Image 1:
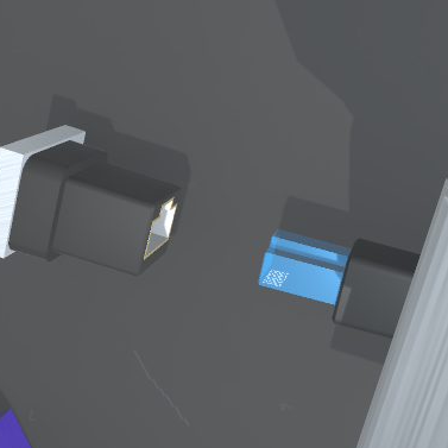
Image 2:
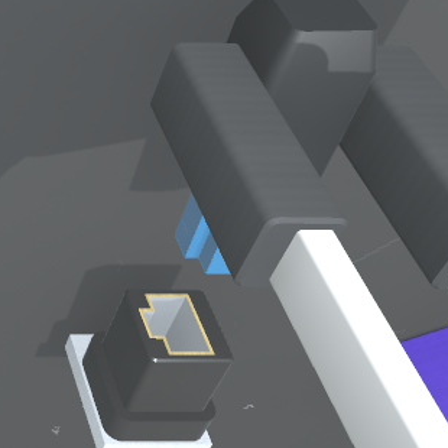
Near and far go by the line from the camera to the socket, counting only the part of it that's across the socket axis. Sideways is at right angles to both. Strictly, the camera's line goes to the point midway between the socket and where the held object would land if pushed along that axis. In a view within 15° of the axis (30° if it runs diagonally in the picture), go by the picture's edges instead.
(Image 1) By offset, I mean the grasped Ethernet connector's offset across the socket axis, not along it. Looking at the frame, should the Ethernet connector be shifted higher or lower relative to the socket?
Lower
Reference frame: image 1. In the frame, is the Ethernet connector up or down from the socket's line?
It's up from the line in the frame.
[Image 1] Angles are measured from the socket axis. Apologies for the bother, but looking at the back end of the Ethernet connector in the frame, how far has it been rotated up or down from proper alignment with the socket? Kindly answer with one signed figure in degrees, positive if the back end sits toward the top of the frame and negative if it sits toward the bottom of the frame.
+2°
